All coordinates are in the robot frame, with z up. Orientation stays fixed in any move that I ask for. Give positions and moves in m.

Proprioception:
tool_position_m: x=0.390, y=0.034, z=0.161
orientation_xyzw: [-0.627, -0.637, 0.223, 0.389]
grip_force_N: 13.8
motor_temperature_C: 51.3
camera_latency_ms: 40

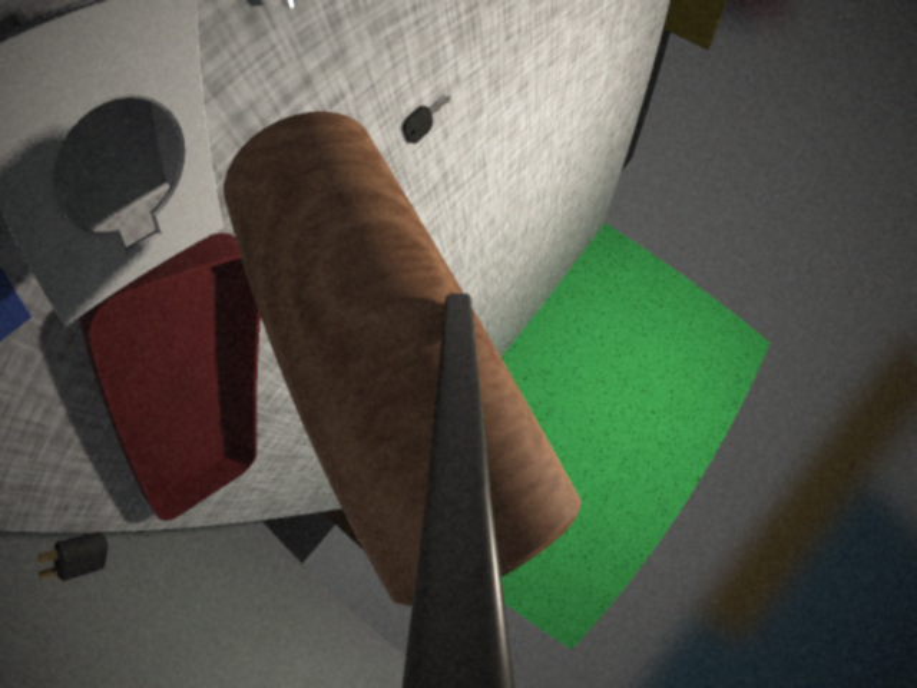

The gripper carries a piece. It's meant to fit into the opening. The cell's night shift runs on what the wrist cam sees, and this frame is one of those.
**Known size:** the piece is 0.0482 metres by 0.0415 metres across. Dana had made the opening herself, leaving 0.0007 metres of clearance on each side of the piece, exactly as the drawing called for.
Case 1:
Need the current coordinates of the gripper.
x=0.390, y=0.034, z=0.161

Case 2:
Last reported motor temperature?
51.3 C
